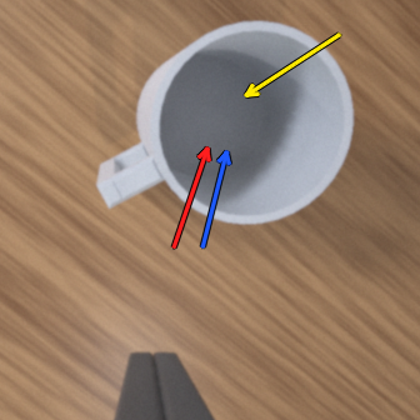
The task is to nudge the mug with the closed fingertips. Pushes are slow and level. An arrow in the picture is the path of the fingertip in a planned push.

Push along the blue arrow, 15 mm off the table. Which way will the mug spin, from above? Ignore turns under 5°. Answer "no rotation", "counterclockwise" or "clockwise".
counterclockwise

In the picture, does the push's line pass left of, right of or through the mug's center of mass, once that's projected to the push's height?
Right of it

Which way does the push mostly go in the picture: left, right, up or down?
up
